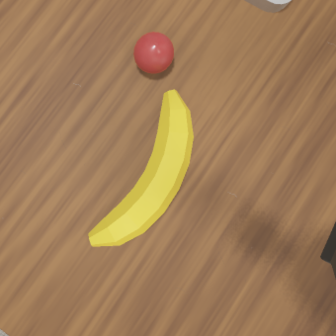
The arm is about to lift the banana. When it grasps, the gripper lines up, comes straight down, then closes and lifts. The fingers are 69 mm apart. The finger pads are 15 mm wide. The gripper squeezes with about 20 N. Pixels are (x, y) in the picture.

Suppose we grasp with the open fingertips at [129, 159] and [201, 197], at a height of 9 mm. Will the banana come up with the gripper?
Yes.
